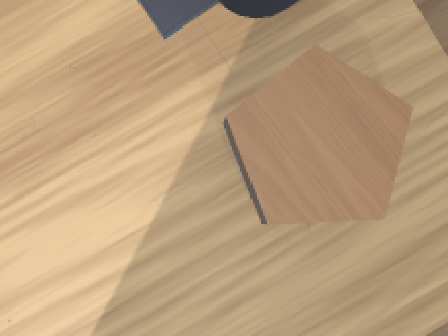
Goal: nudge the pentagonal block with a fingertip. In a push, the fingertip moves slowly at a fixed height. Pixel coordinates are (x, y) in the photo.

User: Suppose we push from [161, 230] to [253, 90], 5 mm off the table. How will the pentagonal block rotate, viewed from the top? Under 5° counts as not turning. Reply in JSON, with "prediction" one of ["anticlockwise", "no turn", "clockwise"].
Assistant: {"prediction": "clockwise"}
